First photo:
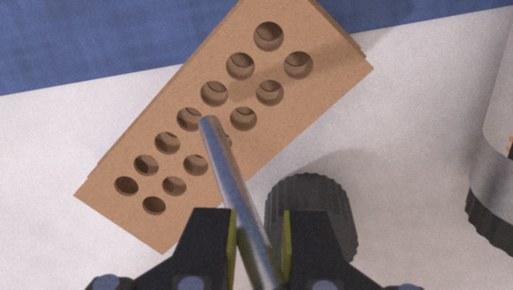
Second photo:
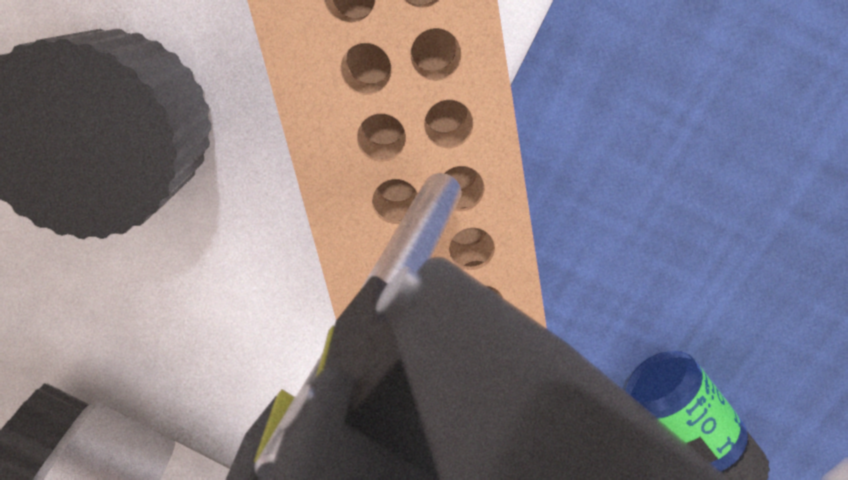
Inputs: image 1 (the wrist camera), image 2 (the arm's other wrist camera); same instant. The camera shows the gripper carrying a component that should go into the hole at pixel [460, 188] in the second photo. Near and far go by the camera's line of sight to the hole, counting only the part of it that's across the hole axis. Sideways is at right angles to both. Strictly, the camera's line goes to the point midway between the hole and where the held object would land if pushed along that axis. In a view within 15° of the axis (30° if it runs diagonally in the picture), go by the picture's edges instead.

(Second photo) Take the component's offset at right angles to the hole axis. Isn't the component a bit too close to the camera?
Yes
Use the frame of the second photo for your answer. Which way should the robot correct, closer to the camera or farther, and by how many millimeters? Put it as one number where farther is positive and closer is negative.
+4.6 mm
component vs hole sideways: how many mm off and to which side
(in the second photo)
3.6 mm, left
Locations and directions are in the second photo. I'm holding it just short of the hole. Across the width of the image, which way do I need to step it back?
To the right.
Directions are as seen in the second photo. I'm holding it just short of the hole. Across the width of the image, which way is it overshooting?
To the left.
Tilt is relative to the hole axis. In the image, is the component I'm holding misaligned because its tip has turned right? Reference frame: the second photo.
Yes
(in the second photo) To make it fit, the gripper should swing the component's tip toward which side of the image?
Left
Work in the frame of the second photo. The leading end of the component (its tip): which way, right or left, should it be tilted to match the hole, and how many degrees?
Left, 19.6°
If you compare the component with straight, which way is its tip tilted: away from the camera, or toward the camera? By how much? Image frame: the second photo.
Toward the camera, 7.6 degrees
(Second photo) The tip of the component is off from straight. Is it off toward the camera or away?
toward
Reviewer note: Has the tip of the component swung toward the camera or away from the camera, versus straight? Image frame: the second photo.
The tip has swung 7.6° toward the camera.
